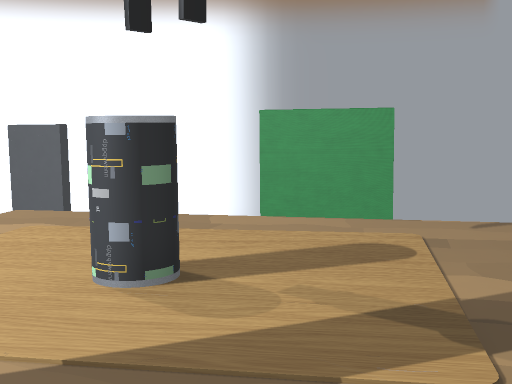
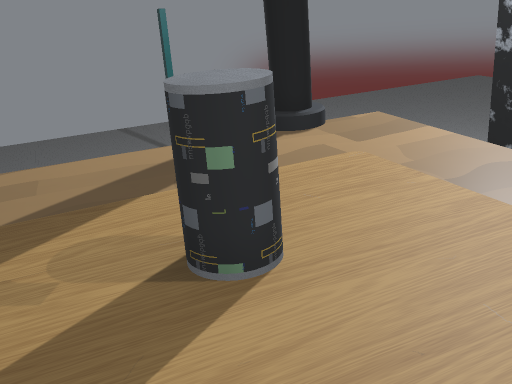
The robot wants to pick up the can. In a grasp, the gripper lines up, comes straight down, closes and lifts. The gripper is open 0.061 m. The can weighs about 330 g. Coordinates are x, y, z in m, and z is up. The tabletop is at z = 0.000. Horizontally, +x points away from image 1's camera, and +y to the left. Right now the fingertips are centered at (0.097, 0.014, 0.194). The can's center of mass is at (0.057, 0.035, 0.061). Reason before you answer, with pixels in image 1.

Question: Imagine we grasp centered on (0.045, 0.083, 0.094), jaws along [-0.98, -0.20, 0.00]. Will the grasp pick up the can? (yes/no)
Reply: Open fingertips: (68, 153) and (57, 156)
Their height above the table: 0.094 m
Way in: clear.
Between the pads: nothing. They close 0.005 m to the side of it.
Answer: no
